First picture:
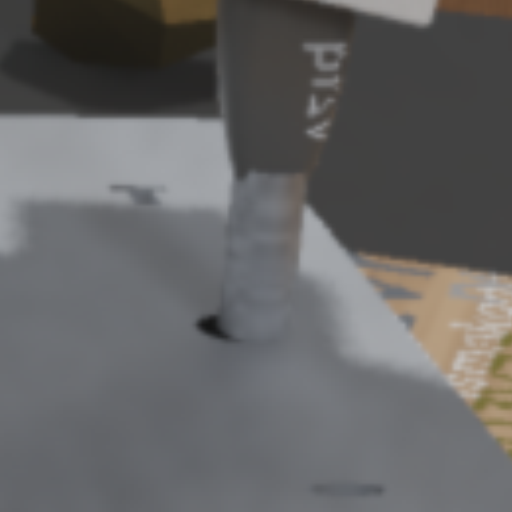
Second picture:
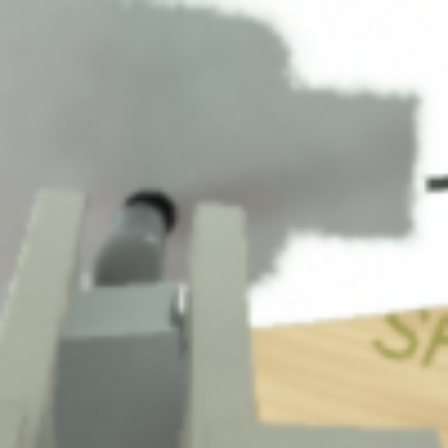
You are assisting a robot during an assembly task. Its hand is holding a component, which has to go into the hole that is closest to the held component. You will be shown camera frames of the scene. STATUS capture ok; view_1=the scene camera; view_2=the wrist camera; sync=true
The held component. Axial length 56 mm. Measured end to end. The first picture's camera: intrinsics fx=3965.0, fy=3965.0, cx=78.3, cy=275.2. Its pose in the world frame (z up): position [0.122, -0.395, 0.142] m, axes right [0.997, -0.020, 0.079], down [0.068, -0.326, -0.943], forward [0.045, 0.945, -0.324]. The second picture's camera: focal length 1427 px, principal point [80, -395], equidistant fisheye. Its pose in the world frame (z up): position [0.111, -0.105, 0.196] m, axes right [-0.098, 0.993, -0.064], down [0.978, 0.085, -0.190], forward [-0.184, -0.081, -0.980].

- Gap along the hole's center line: 0 mm
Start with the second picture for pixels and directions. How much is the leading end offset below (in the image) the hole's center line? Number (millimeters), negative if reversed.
1
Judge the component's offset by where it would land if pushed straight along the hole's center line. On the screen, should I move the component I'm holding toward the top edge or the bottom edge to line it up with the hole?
top
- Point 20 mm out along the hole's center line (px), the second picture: [145, 262]
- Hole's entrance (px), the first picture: [234, 327]
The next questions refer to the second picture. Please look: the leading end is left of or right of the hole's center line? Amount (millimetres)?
1 mm left
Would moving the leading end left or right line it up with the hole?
Right
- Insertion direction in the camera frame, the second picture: [0.06, 0.19, 0.98]
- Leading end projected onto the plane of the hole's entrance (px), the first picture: [254, 333]
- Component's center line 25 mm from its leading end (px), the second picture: [132, 291]
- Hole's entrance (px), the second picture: [149, 215]
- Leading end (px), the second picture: [138, 228]
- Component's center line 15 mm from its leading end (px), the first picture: [272, 146]
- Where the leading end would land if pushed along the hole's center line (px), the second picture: [138, 227]
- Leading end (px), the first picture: [254, 329]
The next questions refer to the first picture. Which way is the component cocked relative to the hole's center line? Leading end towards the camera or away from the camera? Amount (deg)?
0°
